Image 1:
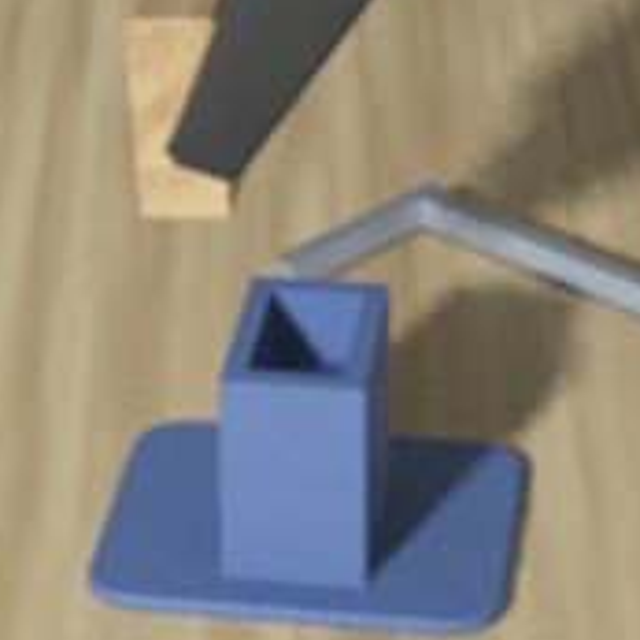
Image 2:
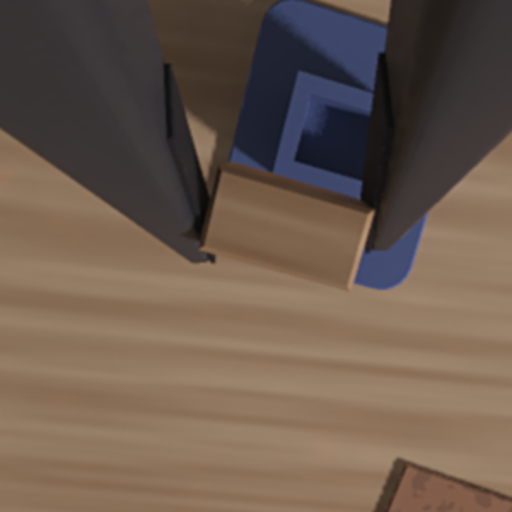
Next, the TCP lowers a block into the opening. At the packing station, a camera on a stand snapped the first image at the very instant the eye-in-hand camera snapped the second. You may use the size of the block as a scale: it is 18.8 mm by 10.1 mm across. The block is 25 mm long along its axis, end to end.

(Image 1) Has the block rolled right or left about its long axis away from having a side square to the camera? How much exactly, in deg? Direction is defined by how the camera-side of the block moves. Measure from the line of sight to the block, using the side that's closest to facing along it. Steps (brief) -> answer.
Across its leading end, its midline runs from (162, 184) to (237, 184)
Square to the camera, that would run from (162, 187) to (238, 181)
So it's rolled about 12° left
=> 12 degrees left
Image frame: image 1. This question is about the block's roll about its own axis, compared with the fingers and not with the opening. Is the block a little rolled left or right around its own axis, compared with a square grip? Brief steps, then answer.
Across its leading end, its midline runs from (162, 184) to (237, 184)
Square in the fingers, that would run from (162, 190) to (237, 179)
So it's rolled about 19° left
=> left
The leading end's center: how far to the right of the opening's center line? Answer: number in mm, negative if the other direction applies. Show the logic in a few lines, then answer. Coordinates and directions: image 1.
Leading end at (200, 184), opening at (306, 331)
Gap along the axis ≈ 13.7 mm
Pushed straight in, it lands at (202, 289)
Its miss has a component of 102.6 px left
Scale that way ≈ 8.65 px/mm
Offset = 102.6 / 8.65 = 11.9 mm
=> -11.9
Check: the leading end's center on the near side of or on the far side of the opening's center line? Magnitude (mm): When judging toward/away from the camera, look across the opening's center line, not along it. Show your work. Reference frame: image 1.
Leading end at (200, 184), opening at (306, 331)
Gap along the axis ≈ 13.7 mm
Pushed straight in, it lands at (202, 289)
Its miss has a component of 43.4 px to the far side
Scale that way ≈ 4.15 px/mm
Offset = 43.4 / 4.15 = 10.5 mm
=> 10.5 mm to the far side
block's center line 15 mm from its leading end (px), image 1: (190, 65)
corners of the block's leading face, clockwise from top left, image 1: (176, 150), (249, 151), (225, 219), (148, 219)
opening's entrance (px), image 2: (360, 145)
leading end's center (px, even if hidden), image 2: (288, 214)
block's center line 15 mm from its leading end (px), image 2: (287, 223)
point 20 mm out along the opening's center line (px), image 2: (372, 136)
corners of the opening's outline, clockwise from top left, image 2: (310, 93), (426, 128), (407, 194), (293, 161)
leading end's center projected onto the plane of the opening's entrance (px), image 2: (288, 212)
